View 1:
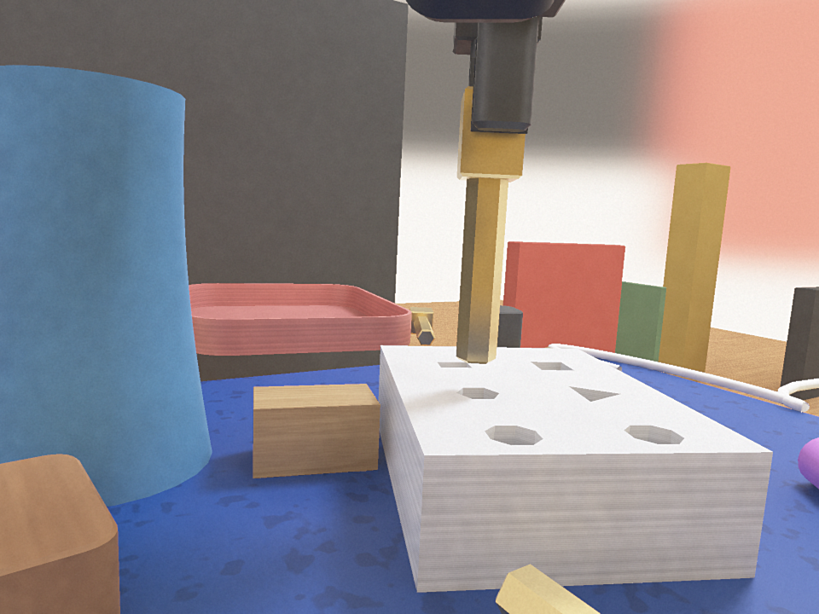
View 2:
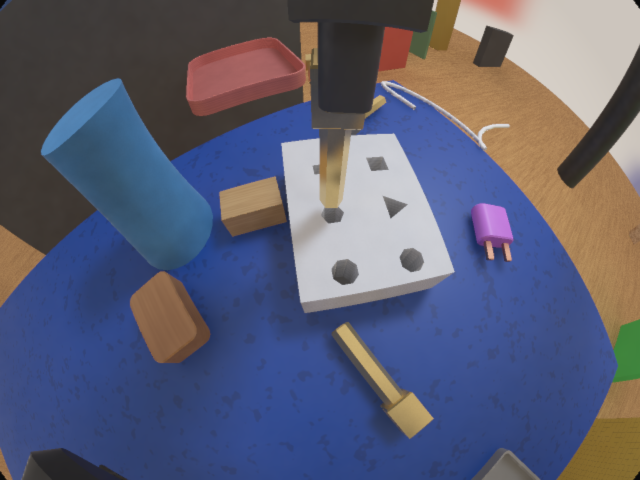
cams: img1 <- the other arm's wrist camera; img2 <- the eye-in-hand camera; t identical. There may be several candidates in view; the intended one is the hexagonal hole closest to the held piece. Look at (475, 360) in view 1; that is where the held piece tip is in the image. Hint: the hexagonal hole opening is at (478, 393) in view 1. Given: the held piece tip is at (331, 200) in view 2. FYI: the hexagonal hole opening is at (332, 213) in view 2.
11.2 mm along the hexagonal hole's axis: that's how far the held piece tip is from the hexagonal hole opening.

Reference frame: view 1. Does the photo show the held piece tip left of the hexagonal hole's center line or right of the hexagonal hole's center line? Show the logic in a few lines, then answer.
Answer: Tip at (475, 360), hexagonal hole at (478, 393)
Gap along the axis ≈ 11.2 mm
Pushed straight in, it lands at (473, 390)
Its miss has a component of 4.6 px left
Scale that way ≈ 2.84 px/mm
Offset = 4.6 / 2.84 = 1.6 mm
So: Left
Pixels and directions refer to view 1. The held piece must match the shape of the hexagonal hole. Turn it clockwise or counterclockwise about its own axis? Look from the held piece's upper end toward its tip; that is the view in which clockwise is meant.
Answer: Counterclockwise
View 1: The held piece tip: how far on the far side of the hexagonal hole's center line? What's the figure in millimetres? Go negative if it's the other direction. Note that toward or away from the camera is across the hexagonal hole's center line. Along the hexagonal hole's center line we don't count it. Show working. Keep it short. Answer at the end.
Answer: View 1: tip at (475, 360), hexagonal hole at (478, 393)
View 2: tip at (331, 200), hexagonal hole at (332, 213)
Let g be the gap along the axis, d the offset away from view 1's camera, and s the offset to the right in view 1
s ≈ -1.6 mm
In view 1 it looks 11.4 mm out along the axis: 0.96 g + 0.28 d = 11.4
In view 2 it looks 8.0 mm out along the axis: 0.53 g + 0.85 d - 0.01 s = 8.0
Solving: g = 11.2 mm, d = 2.4 mm
So: 2.4
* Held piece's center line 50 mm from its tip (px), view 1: (485, 217)
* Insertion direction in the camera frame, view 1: [-0.05, 0.99, 0.15]
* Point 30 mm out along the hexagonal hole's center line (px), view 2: (334, 184)
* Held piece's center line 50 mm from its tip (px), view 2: (334, 138)
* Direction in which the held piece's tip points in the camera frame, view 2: [0.00, 0.44, 0.90]
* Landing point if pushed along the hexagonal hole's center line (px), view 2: (330, 210)
